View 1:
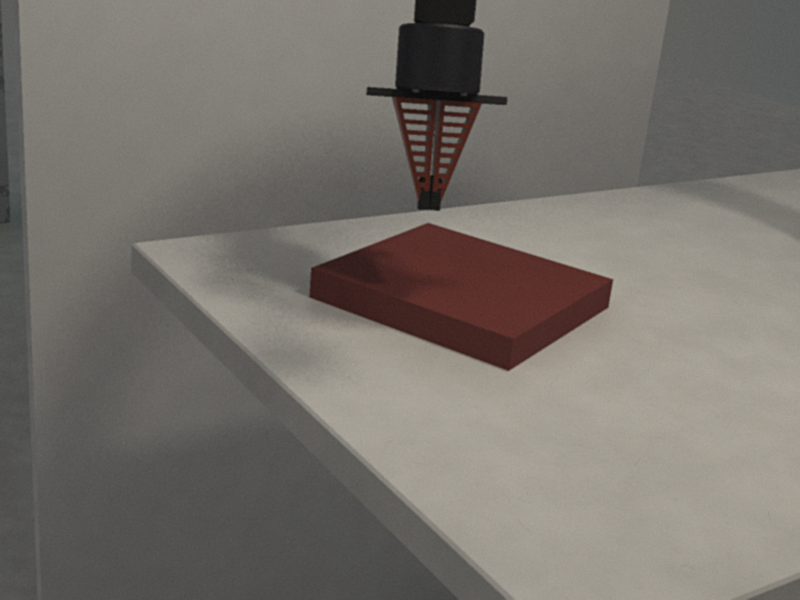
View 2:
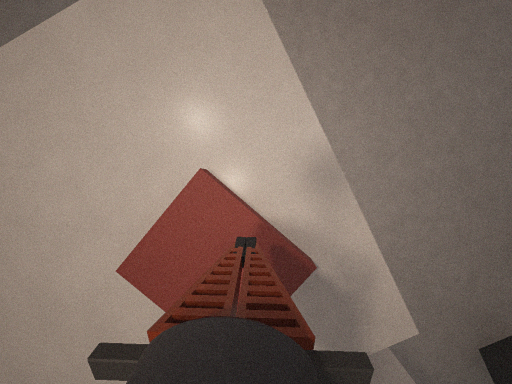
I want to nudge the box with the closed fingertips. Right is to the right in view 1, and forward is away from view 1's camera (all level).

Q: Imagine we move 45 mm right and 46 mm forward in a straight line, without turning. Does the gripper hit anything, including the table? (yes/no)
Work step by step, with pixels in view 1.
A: Path of the gripper's tip: [428, 209] to [486, 196]
Height above the table: 96 mm to 96 mm
Nothing is in the way.
Answer: no
